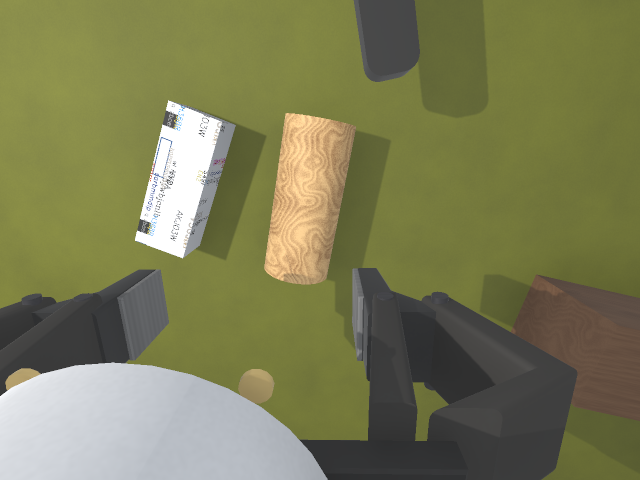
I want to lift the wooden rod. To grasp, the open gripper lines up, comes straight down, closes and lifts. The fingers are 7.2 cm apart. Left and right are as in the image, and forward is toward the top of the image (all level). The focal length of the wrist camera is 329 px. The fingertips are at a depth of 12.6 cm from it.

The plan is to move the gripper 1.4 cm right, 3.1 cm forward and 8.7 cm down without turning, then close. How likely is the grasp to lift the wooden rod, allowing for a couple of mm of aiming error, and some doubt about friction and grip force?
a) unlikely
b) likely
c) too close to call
b

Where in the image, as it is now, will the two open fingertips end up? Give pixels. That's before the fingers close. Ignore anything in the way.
(248, 188) and (366, 187)

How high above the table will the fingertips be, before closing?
1.0 cm

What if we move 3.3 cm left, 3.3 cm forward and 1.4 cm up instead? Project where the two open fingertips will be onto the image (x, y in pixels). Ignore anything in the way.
(28, 219) and (252, 216)

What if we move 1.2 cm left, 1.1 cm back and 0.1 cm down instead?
(141, 321) and (322, 320)
